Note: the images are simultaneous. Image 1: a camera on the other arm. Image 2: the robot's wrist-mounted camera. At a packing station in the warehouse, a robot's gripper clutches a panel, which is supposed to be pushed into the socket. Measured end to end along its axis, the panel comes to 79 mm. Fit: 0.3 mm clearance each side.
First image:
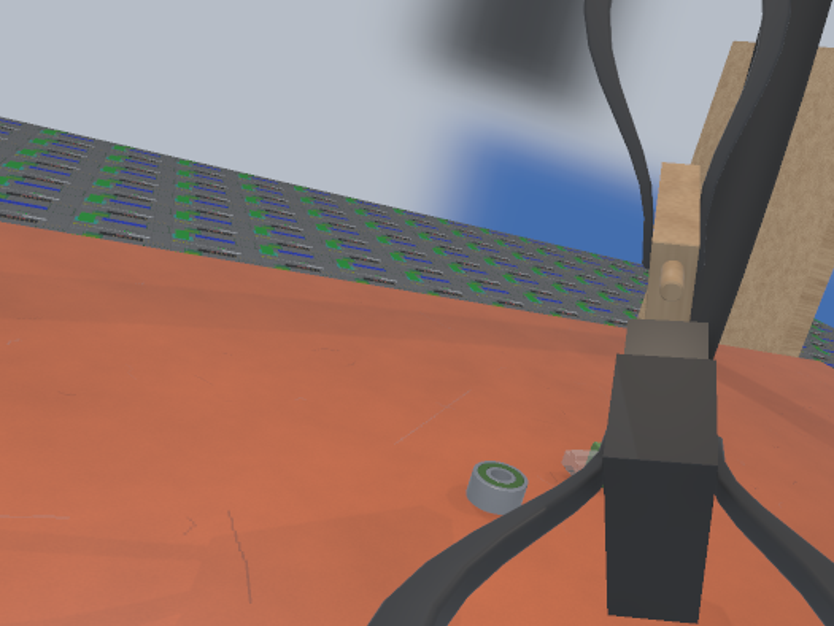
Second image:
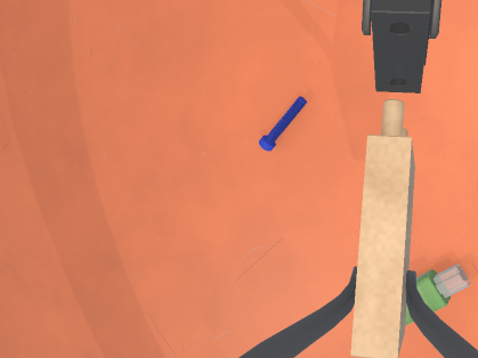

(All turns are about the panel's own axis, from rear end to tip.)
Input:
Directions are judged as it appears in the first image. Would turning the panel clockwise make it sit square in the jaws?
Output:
no
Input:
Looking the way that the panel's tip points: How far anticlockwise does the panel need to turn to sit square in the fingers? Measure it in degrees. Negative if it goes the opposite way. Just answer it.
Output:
-3.2
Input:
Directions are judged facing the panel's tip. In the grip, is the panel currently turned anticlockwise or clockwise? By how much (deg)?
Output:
clockwise, 3.2°
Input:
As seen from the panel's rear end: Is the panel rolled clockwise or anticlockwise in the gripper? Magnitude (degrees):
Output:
anticlockwise, 3.2°
